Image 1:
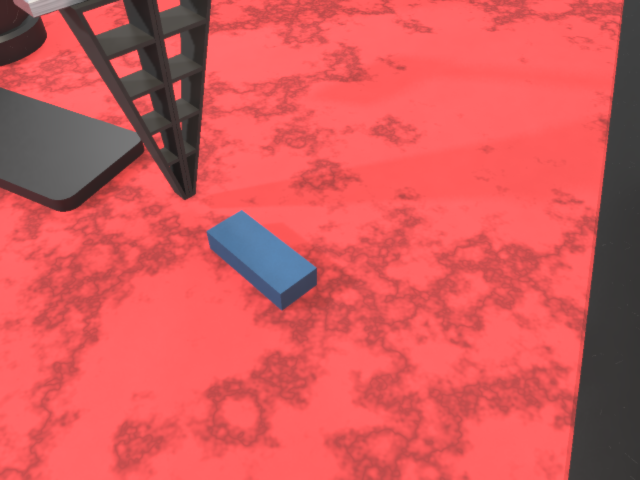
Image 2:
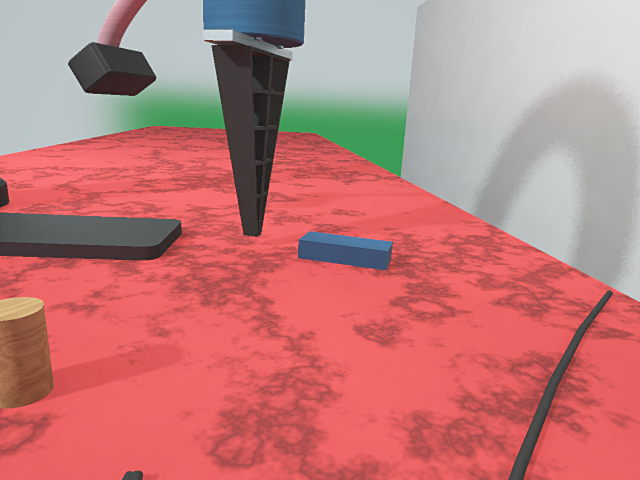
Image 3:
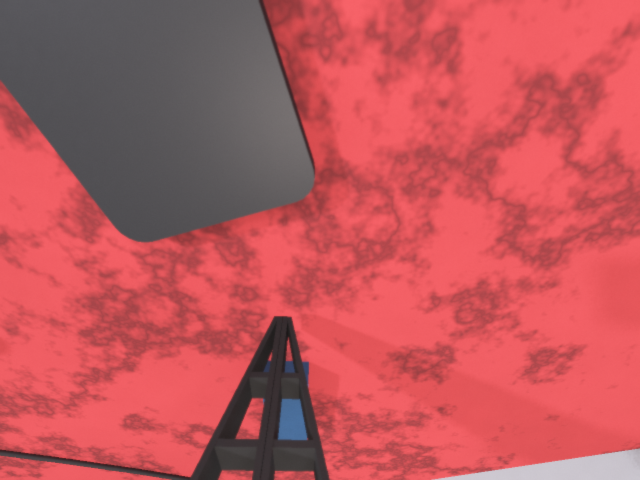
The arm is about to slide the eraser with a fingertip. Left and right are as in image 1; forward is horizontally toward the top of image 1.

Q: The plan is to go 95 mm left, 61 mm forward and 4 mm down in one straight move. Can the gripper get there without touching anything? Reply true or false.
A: false
